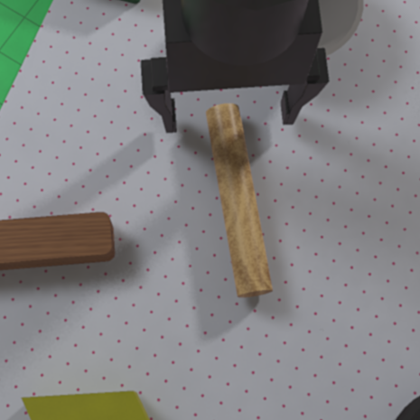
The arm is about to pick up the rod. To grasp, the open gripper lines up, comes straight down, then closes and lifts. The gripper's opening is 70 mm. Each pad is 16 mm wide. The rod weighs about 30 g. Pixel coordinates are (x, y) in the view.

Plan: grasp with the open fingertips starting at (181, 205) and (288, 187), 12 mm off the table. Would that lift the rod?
Yes.
